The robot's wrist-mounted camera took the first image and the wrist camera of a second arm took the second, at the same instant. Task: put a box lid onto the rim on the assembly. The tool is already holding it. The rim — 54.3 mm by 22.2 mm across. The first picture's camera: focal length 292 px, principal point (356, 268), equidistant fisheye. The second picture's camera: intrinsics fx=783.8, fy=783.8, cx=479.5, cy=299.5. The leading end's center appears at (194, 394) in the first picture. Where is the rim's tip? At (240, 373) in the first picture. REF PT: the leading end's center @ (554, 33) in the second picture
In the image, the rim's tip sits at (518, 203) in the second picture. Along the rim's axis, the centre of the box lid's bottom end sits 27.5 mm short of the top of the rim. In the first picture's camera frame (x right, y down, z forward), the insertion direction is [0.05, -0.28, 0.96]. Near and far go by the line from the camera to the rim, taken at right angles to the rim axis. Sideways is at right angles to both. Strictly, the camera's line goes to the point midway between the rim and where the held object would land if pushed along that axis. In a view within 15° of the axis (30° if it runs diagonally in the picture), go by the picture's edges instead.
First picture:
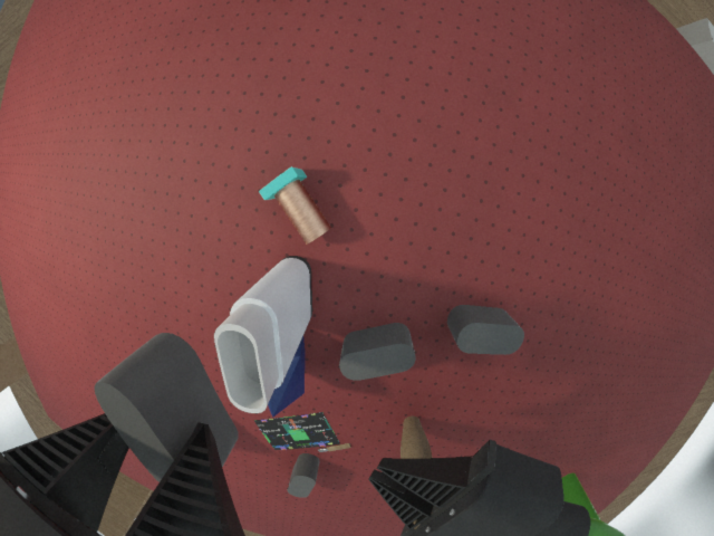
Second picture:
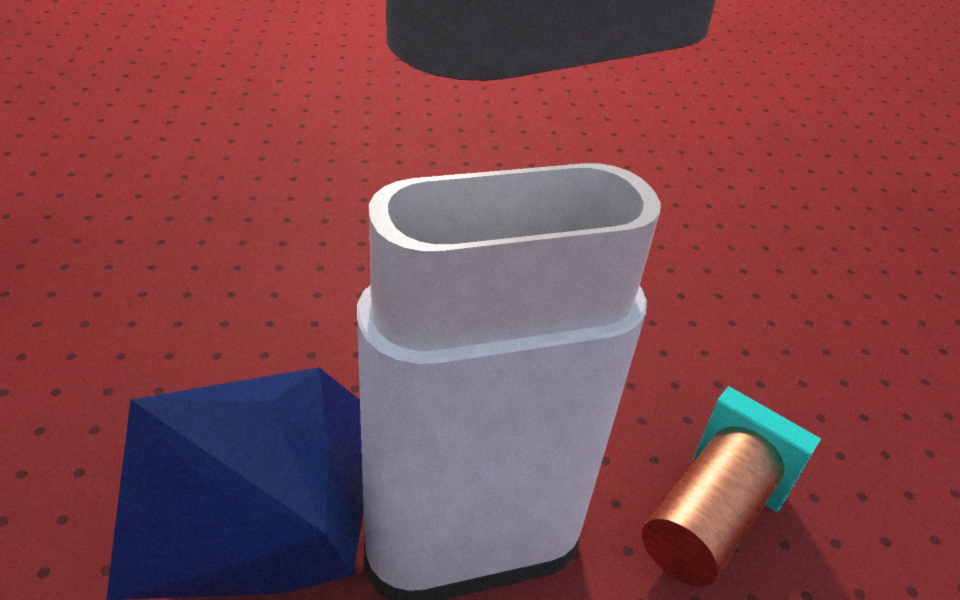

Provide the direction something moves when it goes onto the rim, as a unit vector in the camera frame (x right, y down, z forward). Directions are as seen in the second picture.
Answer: [-0.08, 0.75, 0.66]
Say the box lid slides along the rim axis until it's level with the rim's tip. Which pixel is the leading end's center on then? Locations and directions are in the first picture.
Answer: (221, 359)
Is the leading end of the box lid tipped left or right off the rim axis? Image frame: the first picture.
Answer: Right
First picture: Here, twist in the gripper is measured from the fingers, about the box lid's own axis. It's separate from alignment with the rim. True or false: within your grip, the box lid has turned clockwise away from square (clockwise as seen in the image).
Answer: False
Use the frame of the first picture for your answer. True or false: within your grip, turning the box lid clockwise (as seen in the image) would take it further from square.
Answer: False
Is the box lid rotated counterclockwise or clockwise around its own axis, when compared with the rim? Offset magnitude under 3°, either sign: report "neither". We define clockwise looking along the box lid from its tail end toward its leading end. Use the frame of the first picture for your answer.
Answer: Counterclockwise
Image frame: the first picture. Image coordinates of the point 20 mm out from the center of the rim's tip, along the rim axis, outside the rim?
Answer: (224, 399)
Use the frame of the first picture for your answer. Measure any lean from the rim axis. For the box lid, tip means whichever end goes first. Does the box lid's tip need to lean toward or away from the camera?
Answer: It needs to lean away from the camera.
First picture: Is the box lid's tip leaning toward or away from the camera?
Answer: It's leaning toward the camera.
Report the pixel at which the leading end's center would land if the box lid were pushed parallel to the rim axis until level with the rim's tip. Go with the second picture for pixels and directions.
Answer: (534, 171)
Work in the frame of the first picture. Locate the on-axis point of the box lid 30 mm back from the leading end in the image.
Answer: (155, 443)
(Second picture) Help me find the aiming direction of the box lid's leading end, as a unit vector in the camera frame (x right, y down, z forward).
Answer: [-0.06, 0.77, 0.63]
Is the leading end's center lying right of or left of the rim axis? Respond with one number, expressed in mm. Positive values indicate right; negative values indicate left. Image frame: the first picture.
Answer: -12
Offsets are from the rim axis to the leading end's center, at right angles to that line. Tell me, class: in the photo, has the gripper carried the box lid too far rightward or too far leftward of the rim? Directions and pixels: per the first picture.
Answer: It has carried it too far leftward.
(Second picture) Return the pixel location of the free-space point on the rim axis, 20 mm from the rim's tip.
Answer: (532, 103)
